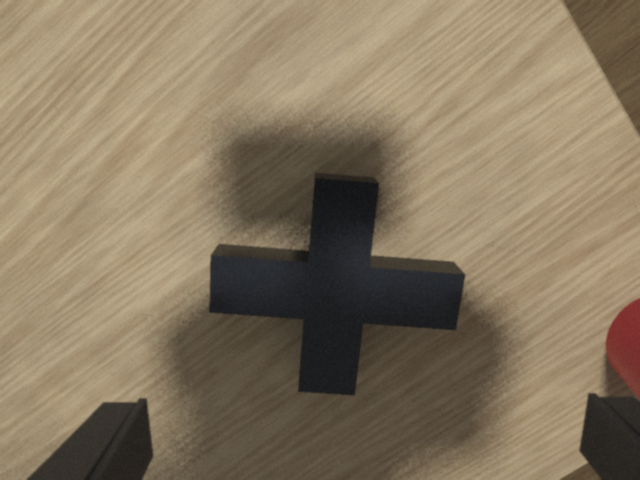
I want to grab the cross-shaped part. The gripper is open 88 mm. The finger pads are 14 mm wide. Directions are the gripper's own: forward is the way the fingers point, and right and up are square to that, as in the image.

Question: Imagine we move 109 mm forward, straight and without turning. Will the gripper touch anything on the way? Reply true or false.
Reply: false

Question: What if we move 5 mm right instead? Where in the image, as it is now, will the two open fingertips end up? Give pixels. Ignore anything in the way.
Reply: (175, 426) and (606, 421)
